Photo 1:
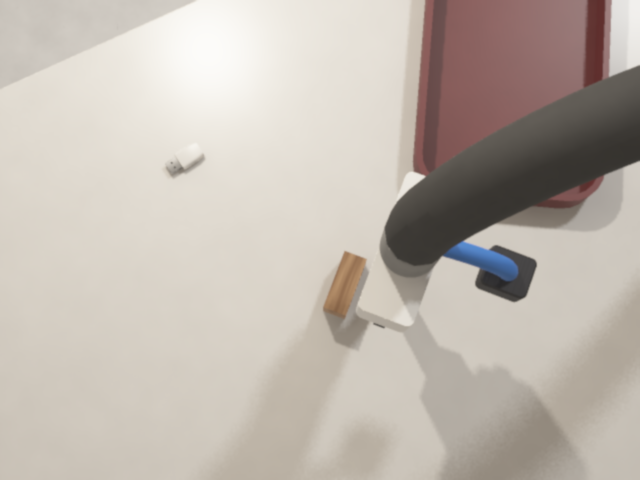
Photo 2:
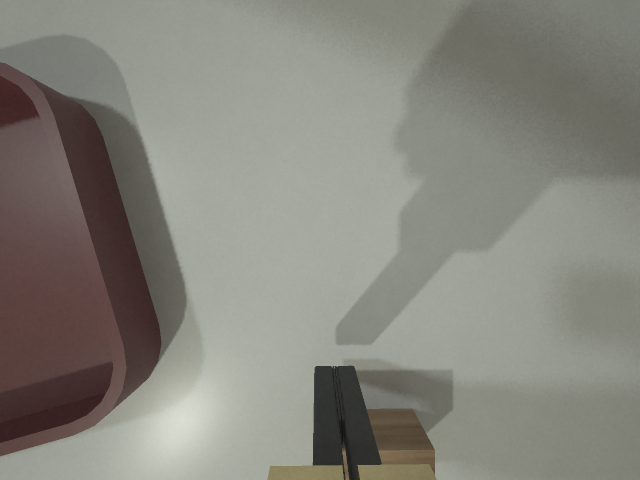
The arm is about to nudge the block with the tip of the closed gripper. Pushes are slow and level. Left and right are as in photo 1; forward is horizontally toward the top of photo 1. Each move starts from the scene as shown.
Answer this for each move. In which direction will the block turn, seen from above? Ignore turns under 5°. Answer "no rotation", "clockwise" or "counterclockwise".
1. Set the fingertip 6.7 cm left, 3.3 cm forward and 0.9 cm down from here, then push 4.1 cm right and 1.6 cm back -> clockwise
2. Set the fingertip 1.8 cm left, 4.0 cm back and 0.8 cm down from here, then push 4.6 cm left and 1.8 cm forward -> clockwise
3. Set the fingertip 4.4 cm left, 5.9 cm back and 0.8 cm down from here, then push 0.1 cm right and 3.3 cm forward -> no rotation
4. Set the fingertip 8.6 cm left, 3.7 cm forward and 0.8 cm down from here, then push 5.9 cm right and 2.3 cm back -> clockwise
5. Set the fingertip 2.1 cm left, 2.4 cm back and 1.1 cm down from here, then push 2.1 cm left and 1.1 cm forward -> clockwise
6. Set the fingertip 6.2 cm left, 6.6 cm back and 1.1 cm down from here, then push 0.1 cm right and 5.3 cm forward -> clockwise
